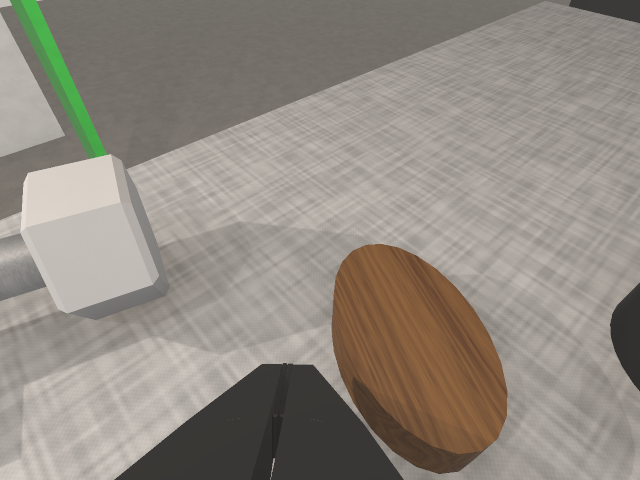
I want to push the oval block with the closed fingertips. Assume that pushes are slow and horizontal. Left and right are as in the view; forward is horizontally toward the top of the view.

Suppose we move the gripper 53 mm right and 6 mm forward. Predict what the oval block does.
It slides, and turns counterclockwise by about 40° (seen from above).

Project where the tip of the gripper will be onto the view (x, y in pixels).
[434, 363]

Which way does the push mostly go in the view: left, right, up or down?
right

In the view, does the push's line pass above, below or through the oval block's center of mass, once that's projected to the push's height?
Below it

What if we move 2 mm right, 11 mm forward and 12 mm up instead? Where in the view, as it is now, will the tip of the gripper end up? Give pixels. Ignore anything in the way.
[294, 335]
